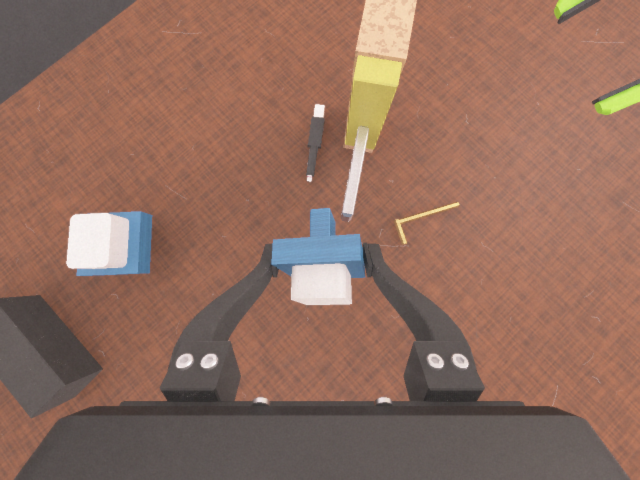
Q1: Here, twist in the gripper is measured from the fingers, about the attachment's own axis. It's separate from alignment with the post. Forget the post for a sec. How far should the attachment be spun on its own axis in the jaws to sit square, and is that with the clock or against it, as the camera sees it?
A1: 11 degrees with the clock
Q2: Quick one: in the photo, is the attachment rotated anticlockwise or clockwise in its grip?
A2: It's rotated anticlockwise in its grip.
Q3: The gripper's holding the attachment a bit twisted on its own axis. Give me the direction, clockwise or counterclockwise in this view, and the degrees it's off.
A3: Counterclockwise, 11°
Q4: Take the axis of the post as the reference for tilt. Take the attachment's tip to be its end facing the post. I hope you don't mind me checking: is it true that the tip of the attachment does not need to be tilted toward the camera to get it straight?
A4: No
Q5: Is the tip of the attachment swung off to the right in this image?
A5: No.
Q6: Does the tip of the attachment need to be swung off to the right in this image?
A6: Yes.
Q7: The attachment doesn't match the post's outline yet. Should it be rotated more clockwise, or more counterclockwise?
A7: It should be rotated more clockwise.
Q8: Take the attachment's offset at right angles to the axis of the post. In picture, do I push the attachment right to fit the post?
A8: Yes
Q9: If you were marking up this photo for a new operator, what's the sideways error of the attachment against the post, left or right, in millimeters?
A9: Left, 14 mm
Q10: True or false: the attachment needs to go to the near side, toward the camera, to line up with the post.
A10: False
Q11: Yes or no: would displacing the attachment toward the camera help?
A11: No
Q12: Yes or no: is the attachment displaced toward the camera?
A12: Yes
